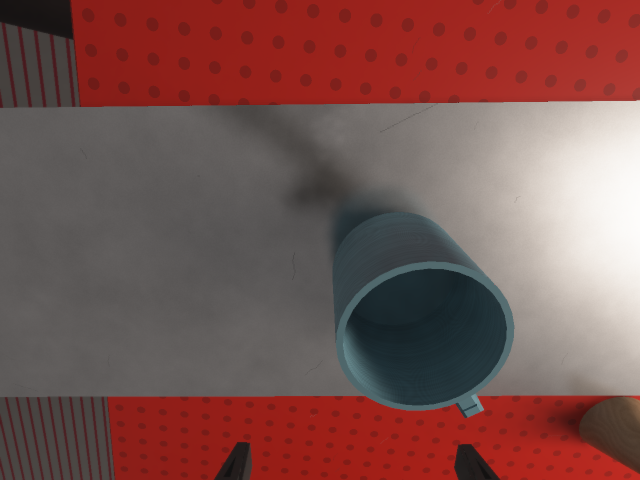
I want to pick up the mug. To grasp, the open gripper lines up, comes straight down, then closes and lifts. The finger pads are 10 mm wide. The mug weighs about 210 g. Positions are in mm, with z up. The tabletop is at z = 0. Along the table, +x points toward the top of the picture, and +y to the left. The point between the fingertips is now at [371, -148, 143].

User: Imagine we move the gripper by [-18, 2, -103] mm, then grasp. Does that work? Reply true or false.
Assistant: true

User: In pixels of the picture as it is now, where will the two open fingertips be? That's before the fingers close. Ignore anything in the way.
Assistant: [281, 322] and [390, 322]

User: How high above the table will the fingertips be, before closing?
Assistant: 40 mm
